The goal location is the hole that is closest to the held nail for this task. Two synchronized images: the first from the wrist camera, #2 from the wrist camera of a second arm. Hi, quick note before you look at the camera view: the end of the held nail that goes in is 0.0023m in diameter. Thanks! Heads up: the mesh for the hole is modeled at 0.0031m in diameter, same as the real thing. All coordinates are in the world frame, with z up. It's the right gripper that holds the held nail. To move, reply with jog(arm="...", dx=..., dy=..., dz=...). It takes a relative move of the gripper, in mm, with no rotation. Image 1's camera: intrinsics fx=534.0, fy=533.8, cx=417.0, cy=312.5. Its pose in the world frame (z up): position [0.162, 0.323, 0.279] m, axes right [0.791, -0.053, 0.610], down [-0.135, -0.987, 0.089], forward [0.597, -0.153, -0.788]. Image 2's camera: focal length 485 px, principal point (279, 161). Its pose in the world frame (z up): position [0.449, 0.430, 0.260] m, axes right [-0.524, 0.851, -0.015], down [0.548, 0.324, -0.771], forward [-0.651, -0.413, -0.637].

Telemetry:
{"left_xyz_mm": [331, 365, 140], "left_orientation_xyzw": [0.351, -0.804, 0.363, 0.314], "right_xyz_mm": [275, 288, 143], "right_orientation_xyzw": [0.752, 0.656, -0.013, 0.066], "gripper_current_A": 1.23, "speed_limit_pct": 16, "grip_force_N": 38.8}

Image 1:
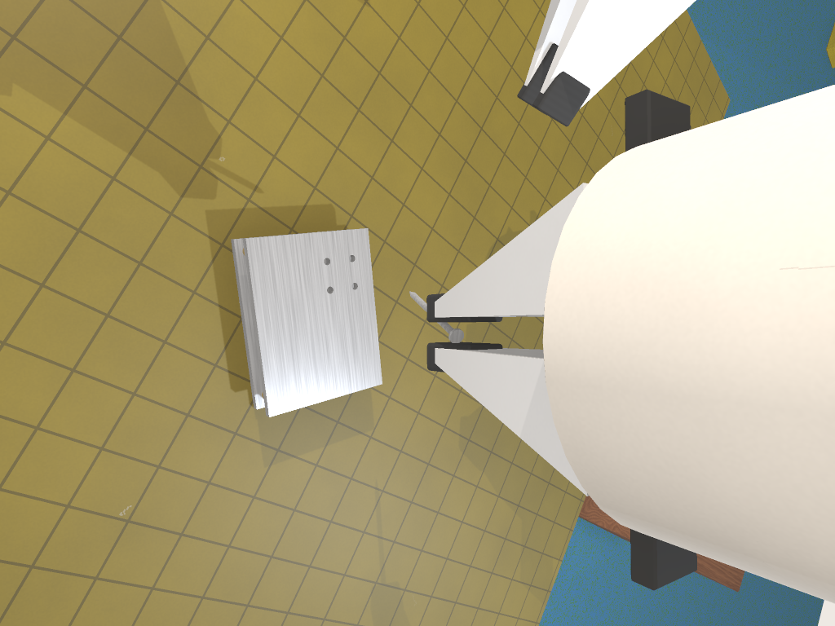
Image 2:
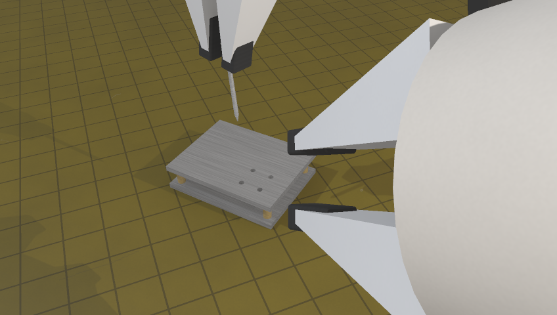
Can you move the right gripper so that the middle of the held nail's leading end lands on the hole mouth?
jog(arm="right", dx=1, dy=0, dz=-43)

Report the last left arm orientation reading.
[0.351, -0.804, 0.363, 0.314]

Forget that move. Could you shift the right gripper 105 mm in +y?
jog(arm="right", dx=0, dy=105, dz=0)
